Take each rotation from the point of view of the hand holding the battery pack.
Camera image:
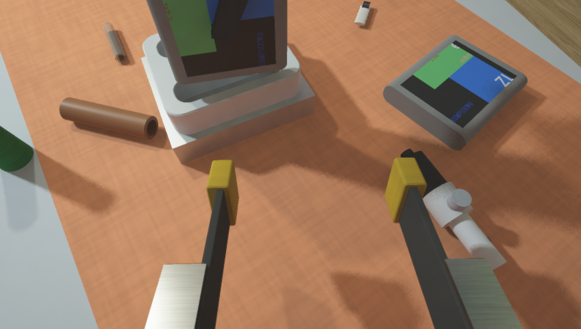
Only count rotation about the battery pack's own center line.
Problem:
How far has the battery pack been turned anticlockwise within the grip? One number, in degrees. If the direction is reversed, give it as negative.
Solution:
4

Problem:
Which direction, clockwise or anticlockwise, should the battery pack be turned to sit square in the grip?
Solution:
Clockwise

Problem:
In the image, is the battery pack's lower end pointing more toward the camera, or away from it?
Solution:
Away
